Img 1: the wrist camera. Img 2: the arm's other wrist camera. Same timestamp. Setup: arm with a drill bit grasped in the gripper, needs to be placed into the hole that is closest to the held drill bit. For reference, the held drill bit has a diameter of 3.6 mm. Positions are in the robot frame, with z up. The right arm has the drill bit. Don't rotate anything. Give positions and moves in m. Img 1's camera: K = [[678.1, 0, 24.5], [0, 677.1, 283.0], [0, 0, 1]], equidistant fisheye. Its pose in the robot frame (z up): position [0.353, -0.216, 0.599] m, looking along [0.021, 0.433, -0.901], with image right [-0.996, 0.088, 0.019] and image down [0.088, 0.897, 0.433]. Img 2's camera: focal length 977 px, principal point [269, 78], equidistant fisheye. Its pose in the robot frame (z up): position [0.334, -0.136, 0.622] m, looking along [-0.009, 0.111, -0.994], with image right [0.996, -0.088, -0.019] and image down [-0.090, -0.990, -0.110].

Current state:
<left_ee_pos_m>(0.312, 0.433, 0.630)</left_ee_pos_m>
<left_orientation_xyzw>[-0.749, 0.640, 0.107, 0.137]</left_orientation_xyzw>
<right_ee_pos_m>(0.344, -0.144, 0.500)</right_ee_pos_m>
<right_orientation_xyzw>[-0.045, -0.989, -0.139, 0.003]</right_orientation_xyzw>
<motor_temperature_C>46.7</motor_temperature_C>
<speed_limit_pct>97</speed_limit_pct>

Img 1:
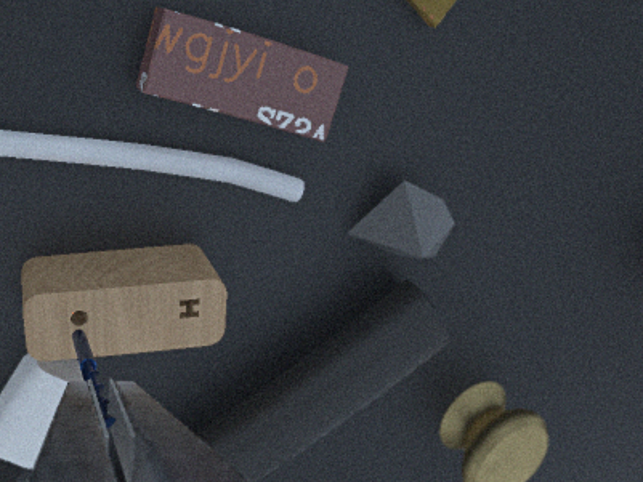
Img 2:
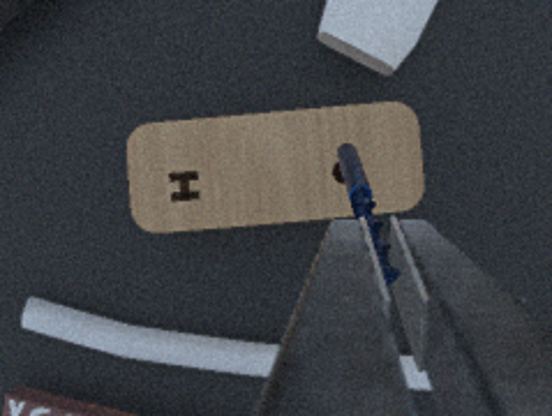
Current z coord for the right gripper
0.500

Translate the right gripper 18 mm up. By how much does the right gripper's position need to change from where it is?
(0.000, 0.000, 0.018)

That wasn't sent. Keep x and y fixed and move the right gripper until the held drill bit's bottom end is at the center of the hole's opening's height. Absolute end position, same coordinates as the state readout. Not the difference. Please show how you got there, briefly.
Now at (0.344, -0.144, 0.500)
Move by (0.000, 0.000, -0.003)
x: 0.344 + 0.000 = 0.344
y: -0.144 + 0.000 = -0.144
z: 0.500 - 0.003 = 0.497
=> (0.344, -0.144, 0.497)
